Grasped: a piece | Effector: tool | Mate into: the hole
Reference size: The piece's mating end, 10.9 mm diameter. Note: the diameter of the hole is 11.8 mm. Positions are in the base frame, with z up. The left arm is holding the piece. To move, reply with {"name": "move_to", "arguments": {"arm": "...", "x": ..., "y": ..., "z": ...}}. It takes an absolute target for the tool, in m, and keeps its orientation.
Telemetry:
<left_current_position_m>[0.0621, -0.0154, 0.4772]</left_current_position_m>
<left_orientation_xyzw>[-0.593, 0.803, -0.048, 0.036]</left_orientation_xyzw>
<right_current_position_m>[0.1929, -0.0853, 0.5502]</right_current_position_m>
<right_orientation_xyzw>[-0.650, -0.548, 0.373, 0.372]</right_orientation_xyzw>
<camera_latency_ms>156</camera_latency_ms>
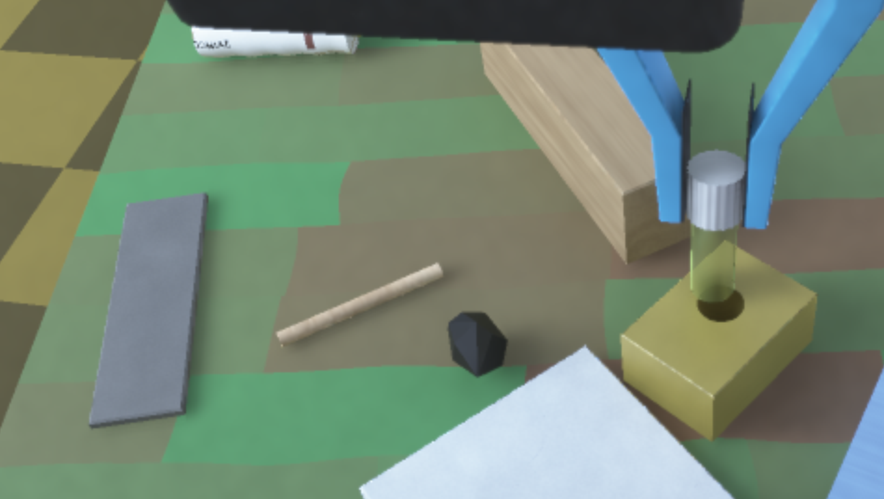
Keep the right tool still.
{"name": "move_to", "arguments": {"arm": "right", "x": 0.1929, "y": -0.0853, "z": 0.5502}}
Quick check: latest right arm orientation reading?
[-0.650, -0.548, 0.373, 0.372]
